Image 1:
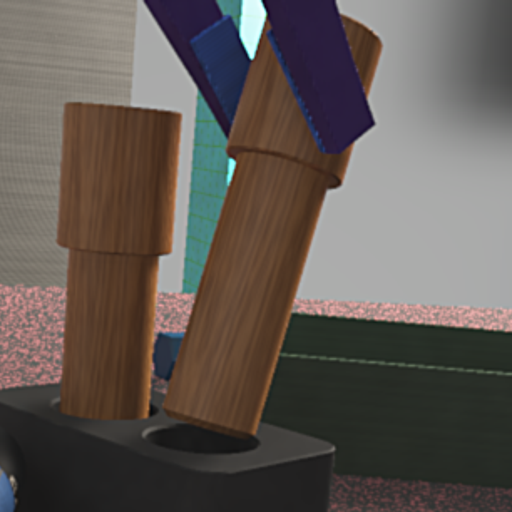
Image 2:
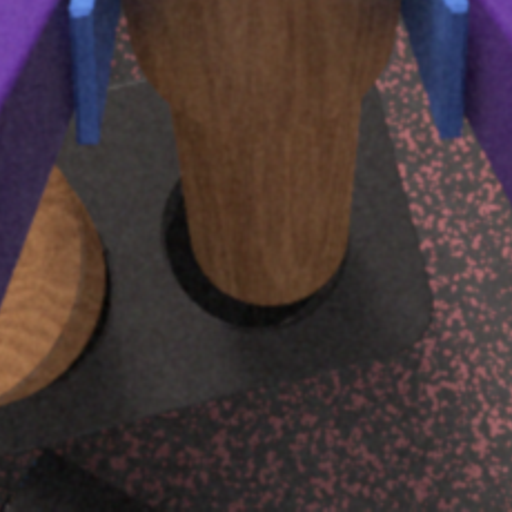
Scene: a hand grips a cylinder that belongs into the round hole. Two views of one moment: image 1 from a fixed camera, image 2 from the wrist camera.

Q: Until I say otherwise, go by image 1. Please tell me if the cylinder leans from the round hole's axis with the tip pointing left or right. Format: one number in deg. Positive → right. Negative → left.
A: -12

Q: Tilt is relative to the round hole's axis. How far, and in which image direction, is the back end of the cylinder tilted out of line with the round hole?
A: 12° to the right

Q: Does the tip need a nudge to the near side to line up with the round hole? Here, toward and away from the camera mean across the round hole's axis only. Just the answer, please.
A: no

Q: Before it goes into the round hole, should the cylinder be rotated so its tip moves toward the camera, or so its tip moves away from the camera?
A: It should be rotated so its tip moves away from the camera.

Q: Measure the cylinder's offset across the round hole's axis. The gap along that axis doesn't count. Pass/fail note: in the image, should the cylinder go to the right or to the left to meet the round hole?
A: To the left

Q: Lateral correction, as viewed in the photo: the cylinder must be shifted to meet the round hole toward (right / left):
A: Left
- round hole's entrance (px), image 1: (201, 438)
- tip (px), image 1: (206, 427)
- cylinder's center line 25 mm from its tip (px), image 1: (236, 327)
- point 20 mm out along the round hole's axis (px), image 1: (208, 356)
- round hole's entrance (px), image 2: (255, 234)
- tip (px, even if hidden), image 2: (269, 232)
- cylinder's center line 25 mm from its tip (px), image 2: (267, 163)
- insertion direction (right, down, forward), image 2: [-0.05, 0.26, 0.97]
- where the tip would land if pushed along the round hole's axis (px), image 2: (268, 234)
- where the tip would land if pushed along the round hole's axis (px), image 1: (205, 440)

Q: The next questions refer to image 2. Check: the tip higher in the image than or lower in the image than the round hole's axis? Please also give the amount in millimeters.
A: 0.0 mm

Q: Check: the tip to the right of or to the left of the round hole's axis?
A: right

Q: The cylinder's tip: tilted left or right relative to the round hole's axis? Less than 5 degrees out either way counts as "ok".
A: ok

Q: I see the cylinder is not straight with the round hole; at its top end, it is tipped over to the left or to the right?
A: It is tipped to the left.
